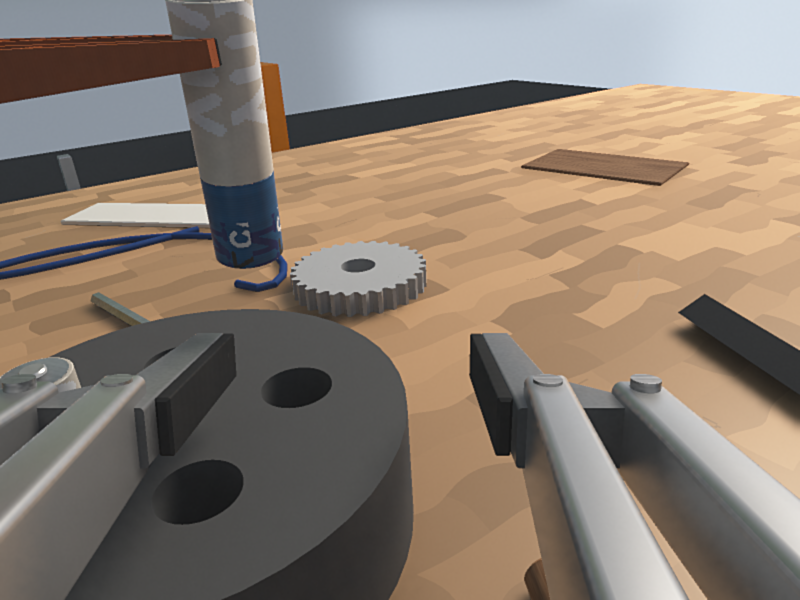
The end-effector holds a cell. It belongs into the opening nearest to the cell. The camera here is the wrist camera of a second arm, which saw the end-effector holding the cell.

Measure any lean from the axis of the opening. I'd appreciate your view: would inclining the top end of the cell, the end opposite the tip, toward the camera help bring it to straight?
No
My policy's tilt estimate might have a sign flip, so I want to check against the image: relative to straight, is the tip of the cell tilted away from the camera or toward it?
The tip is tilted away from the camera.
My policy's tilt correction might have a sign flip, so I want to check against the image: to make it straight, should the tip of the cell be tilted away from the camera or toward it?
The tip should be tilted toward the camera.
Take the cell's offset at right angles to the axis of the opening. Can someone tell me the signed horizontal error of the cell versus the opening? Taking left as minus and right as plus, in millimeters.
-5 mm
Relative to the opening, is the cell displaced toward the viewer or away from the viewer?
Away from the viewer
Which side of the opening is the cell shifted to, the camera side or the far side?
The far side, 2 mm.
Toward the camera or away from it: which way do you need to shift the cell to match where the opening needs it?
Toward
